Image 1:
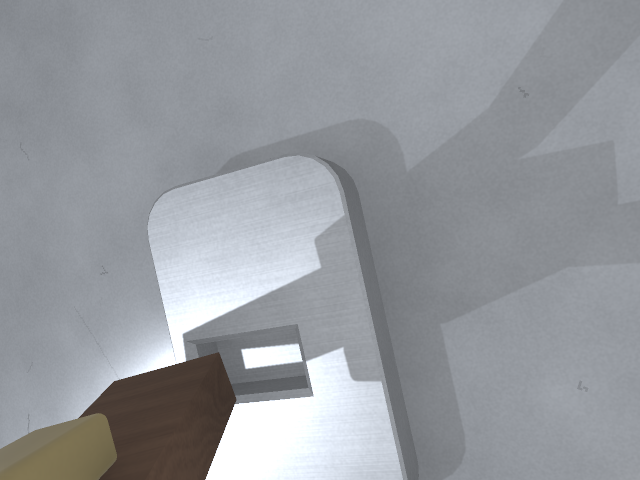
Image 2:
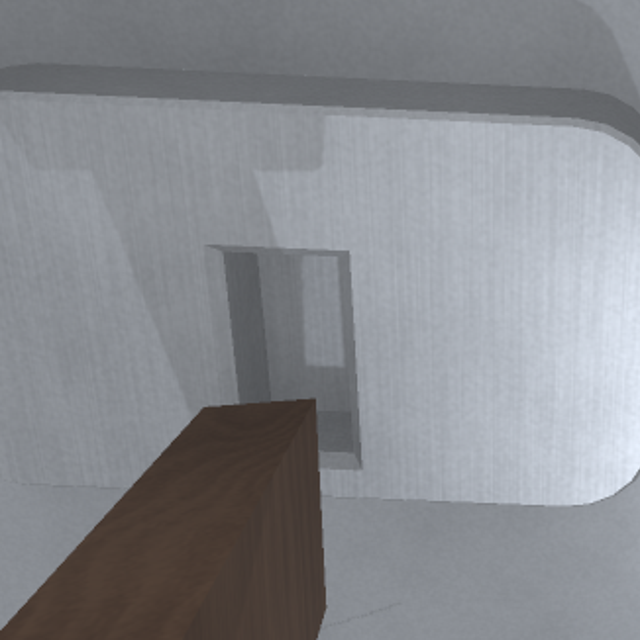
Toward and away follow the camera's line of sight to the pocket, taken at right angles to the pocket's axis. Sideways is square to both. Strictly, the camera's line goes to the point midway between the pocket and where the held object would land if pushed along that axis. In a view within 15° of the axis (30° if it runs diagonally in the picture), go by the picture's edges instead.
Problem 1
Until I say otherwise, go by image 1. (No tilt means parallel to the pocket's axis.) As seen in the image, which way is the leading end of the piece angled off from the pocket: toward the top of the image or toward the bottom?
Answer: top

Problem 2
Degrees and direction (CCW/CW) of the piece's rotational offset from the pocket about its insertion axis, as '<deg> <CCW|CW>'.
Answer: 2.8 CCW

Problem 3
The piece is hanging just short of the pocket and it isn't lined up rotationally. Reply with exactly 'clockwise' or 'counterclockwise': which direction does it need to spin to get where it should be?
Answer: clockwise

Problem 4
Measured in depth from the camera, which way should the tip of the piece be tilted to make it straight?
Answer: Toward the camera

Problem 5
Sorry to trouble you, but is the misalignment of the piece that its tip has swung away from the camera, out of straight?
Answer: Yes

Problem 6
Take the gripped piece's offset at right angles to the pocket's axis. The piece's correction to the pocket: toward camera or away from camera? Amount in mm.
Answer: Toward camera, 13.2 mm.
